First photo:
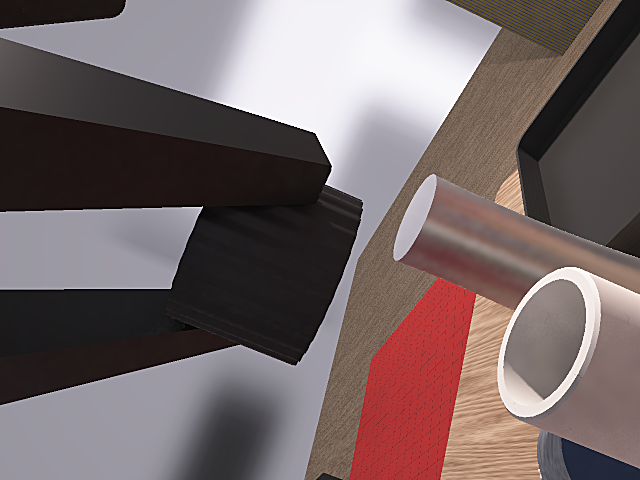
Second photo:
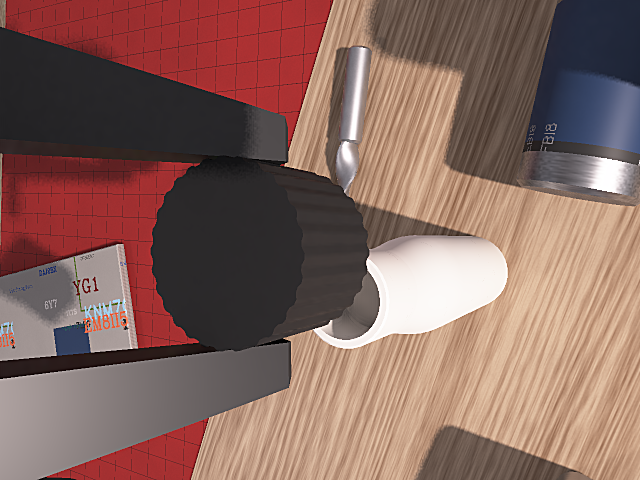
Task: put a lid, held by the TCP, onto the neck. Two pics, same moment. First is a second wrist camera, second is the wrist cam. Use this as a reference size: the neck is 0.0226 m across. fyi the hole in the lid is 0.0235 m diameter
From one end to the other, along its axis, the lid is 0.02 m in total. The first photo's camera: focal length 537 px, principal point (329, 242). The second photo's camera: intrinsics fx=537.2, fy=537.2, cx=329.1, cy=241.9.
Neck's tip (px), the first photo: (540, 340)
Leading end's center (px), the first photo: (326, 281)
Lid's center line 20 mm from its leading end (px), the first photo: (207, 232)
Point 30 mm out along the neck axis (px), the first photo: (344, 258)
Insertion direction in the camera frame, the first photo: [0.92, 0.39, 0.10]
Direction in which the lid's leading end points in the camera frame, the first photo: [0.92, 0.39, 0.10]
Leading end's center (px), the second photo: (296, 250)
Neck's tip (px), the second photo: (342, 299)
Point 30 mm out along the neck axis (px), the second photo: (266, 316)
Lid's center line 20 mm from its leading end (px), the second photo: (222, 253)
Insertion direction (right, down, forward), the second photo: [0.48, -0.01, 0.88]
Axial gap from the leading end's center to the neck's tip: 29.5 mm
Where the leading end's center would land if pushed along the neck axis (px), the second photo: (367, 248)
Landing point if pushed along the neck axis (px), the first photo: (492, 350)
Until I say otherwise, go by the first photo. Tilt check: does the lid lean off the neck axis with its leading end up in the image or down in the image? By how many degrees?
0 deg
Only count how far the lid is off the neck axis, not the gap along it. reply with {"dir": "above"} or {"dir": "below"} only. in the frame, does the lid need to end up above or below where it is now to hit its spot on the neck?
{"dir": "above"}
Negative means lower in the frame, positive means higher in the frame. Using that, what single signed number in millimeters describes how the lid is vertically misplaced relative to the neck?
-4.1 mm
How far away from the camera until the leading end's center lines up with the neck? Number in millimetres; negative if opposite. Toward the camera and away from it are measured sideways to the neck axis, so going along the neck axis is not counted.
-12.7
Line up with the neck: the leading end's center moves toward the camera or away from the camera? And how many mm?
Toward, 12.7 mm
